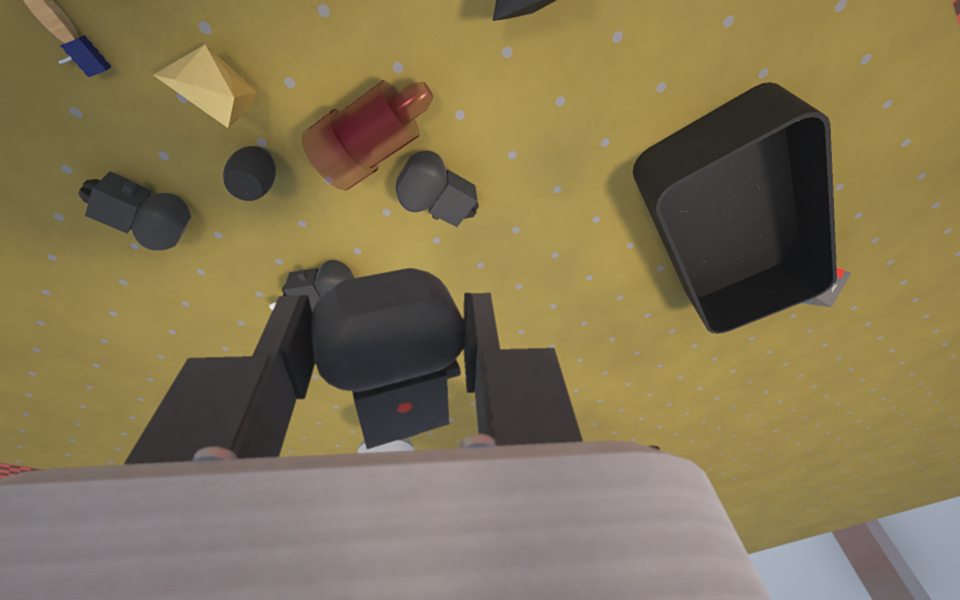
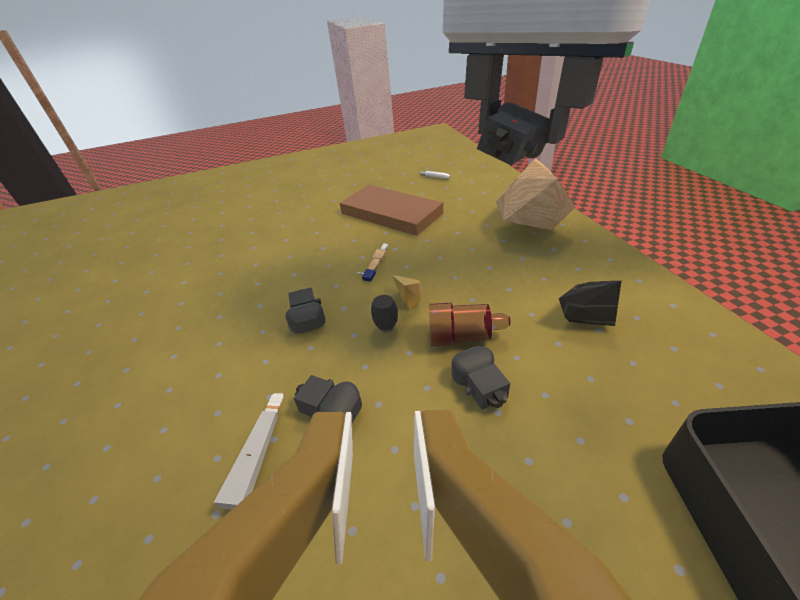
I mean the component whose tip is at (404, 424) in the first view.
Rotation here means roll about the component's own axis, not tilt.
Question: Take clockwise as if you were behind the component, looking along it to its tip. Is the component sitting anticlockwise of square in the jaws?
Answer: Yes
